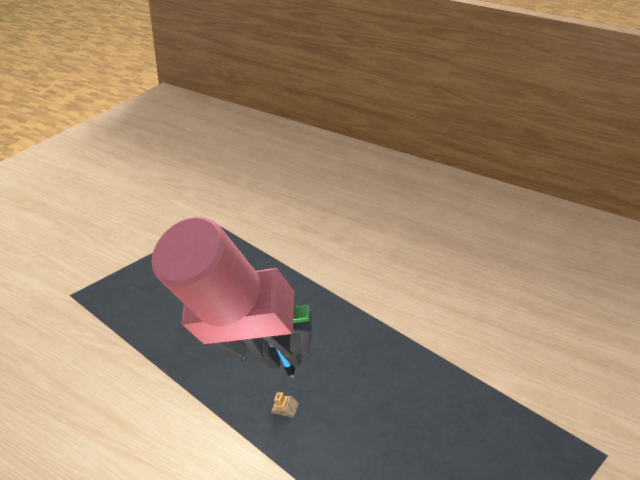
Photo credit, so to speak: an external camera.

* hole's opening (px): (278, 396)
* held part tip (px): (293, 376)
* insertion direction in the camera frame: [0.27, 0.83, 0.49]
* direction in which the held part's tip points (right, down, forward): [0.25, 0.73, 0.63]
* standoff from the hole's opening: 8.0 mm
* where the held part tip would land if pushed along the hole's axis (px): (295, 382)

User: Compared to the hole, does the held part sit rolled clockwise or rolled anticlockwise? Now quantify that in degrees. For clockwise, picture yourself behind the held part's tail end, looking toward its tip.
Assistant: Unclear from this view: somewhere between 22 deg clockwise and 30 deg anticlockwise. A closer look or another angle would help.

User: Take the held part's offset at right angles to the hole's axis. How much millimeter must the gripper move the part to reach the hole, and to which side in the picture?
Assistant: 19.3 mm to the left

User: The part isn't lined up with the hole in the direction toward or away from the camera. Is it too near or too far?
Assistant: Too far

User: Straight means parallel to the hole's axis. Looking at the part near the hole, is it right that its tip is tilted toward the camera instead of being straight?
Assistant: No

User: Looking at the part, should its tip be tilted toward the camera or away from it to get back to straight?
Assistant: toward
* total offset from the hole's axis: 21.0 mm
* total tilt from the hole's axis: 10 deg
